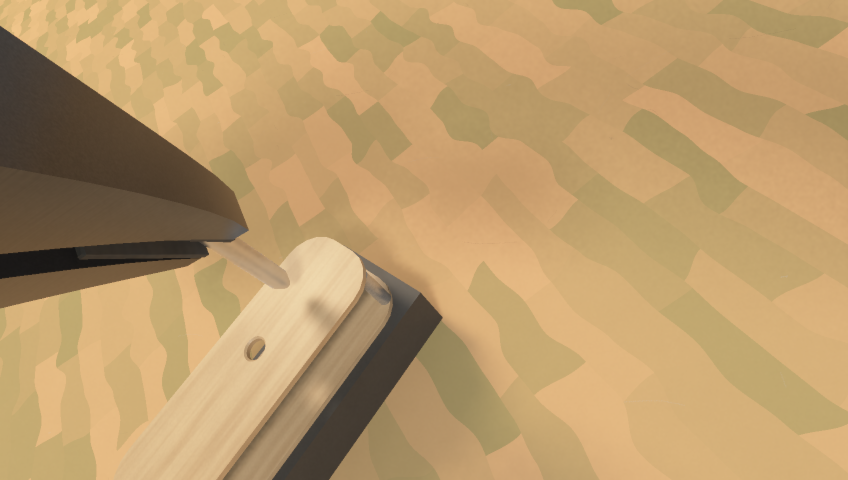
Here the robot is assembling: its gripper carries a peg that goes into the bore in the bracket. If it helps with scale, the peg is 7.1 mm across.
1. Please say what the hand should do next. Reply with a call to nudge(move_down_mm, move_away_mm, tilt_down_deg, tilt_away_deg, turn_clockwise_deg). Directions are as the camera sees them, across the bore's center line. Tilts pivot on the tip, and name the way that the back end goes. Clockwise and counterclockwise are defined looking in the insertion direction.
nudge(23.0, 3.4, -1, -3, 0)
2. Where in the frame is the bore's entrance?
[254, 348]
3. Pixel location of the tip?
[286, 284]
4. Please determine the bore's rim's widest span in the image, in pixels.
24
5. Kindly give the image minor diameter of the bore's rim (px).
16
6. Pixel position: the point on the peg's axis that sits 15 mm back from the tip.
[255, 264]
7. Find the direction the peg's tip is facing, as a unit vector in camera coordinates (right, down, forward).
[0.41, 0.49, 0.77]
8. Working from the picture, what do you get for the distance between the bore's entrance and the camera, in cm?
17.0 cm
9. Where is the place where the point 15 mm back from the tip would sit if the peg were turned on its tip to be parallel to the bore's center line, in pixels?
[257, 264]
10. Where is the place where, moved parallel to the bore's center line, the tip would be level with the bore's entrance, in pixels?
[299, 293]
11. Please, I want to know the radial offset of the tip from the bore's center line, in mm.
23.3
